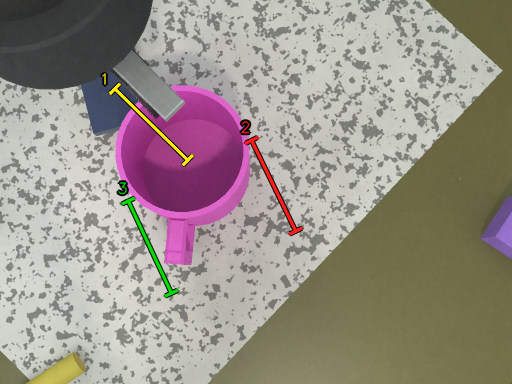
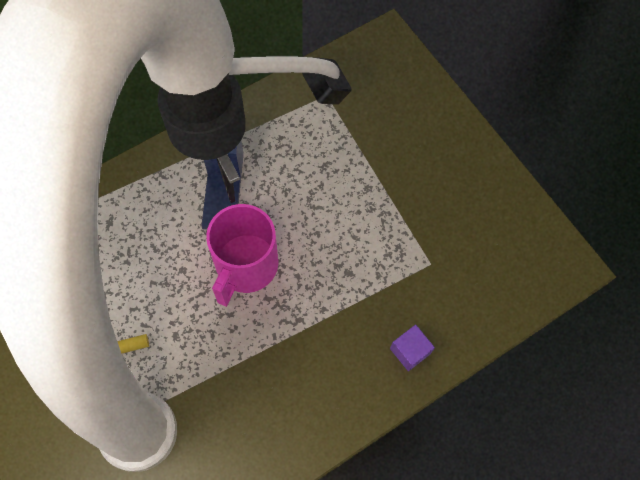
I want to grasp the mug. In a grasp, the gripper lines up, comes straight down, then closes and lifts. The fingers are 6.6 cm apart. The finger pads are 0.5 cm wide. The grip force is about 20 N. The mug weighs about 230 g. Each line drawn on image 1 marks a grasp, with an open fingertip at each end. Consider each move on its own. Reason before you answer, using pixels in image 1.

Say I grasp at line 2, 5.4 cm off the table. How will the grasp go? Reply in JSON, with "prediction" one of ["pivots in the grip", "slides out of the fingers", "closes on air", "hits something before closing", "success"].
Open fingertips: (251, 140) and (295, 231)
Way in: a finger hits the mug at (243, 123).
Answer: {"prediction": "hits something before closing"}

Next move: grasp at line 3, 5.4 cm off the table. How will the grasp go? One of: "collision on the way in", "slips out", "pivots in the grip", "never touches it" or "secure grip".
Open fingertips: (128, 201) and (171, 293)
Way in: clear.
Between the pads: nothing. They close 0.4 cm to the side of it.
Answer: never touches it
